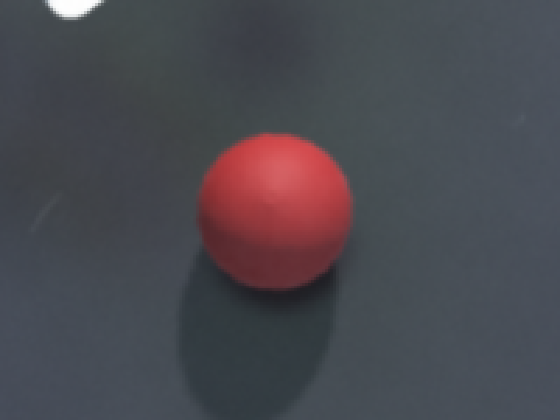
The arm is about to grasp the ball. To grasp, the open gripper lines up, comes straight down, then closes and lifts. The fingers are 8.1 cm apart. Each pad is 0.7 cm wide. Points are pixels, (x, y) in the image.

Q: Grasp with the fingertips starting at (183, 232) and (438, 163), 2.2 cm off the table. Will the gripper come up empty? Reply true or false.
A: false
